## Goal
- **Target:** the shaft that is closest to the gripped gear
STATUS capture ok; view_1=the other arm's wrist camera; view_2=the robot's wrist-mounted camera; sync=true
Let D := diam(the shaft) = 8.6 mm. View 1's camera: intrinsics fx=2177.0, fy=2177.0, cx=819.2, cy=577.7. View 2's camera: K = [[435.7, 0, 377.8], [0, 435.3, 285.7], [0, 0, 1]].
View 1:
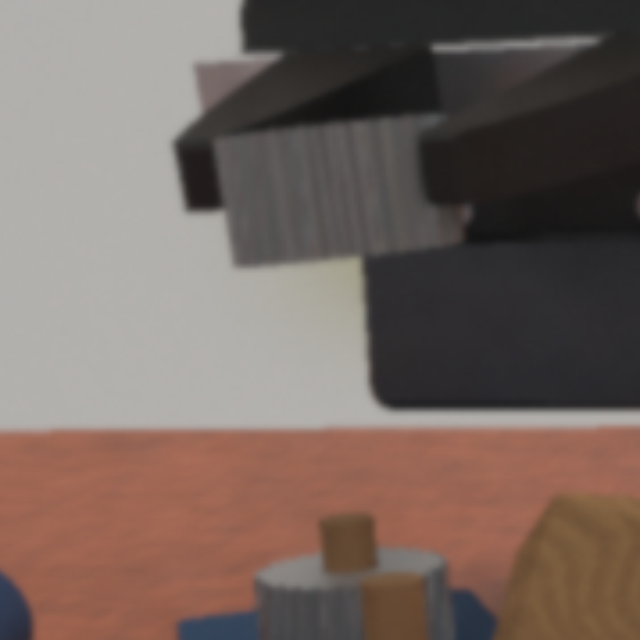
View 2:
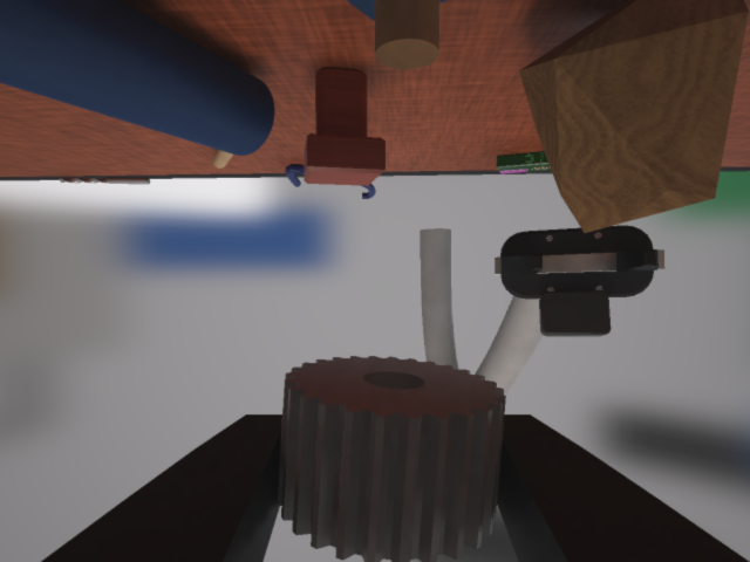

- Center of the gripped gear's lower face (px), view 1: [349, 254]
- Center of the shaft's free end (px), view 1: [391, 578]
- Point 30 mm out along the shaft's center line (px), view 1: [371, 360]
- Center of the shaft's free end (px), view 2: [407, 55]
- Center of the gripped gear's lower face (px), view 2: [394, 379]
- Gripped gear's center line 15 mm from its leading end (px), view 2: [386, 483]
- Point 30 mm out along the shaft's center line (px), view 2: [406, 279]
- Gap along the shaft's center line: 44.1 mm
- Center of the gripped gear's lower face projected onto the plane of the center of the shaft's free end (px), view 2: [394, 56]
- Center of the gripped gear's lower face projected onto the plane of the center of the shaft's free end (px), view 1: [379, 579]
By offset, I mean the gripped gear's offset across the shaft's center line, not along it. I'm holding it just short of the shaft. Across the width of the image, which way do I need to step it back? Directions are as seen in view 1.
To the right.
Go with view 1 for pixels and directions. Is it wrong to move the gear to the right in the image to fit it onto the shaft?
No
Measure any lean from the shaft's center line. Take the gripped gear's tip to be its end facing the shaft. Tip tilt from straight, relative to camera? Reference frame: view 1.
2° toward the camera.
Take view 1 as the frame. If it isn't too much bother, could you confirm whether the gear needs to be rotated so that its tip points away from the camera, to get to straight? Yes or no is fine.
Yes
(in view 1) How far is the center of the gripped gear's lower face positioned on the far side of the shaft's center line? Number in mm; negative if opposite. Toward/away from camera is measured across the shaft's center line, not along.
0.4
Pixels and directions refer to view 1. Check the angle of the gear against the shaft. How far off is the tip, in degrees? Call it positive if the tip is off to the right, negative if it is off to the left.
+3°
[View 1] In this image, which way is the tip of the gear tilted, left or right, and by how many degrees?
Right, 3 degrees
